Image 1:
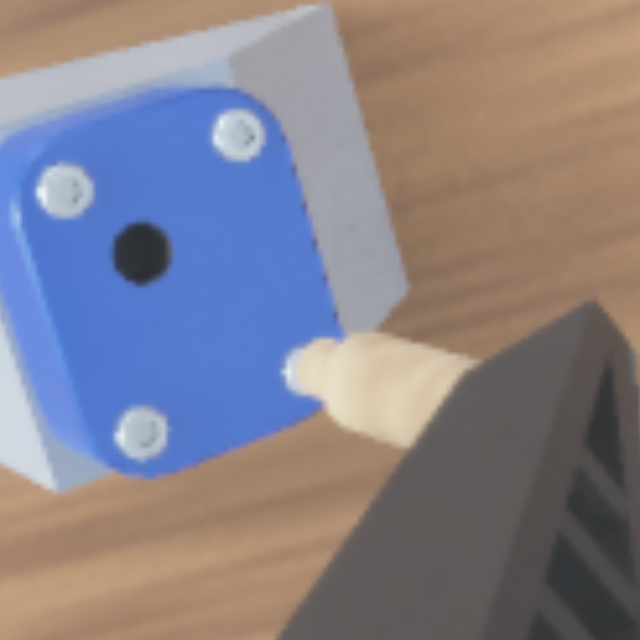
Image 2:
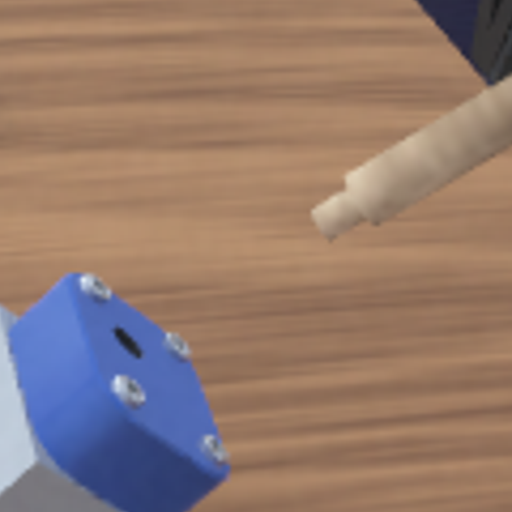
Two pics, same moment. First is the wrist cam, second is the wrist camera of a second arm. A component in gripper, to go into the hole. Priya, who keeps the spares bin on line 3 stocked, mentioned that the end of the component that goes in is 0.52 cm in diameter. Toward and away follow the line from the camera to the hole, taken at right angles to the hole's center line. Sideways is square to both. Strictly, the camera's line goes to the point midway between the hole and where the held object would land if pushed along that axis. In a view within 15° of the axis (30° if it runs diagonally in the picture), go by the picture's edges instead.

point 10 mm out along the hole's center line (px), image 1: x=177, y=260
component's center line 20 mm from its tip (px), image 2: x=439, y=154
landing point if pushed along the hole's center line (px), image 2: x=144, y=380
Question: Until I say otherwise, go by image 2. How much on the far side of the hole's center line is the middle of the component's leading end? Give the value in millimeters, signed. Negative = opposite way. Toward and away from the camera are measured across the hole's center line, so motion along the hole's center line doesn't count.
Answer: -6.0
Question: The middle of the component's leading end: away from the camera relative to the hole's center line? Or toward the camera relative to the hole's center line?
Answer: toward
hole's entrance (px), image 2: x=128, y=342
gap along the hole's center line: 35.6 mm
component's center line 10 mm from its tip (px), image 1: x=386, y=387
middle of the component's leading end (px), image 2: x=321, y=225
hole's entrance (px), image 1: x=142, y=253
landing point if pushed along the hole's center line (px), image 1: x=176, y=327
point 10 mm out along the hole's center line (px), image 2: x=175, y=300
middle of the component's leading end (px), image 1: x=321, y=367
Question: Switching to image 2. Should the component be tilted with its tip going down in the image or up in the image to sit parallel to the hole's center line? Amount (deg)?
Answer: 9 degrees down
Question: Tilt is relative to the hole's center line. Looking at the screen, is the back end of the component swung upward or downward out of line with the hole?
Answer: downward
